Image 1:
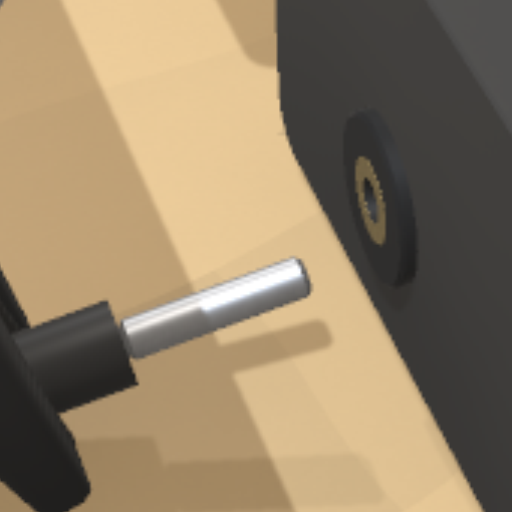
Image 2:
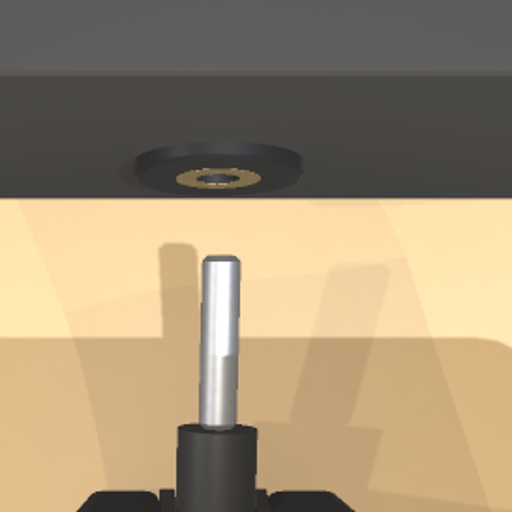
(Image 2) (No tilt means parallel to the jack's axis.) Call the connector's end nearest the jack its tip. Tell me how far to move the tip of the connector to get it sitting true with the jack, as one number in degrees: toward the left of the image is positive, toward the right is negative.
2°
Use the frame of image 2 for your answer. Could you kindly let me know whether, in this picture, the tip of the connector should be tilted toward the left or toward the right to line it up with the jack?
The tip should be tilted toward the left.
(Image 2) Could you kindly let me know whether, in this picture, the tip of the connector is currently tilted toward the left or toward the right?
The tip is tilted toward the right.
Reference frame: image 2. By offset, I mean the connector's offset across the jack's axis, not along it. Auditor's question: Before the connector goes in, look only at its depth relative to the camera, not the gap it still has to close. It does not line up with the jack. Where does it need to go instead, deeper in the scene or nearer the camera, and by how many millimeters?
Nearer the camera, 7 mm
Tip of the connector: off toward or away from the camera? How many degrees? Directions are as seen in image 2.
Toward, 11°
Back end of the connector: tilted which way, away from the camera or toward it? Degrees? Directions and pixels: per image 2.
Away from the camera, 11°
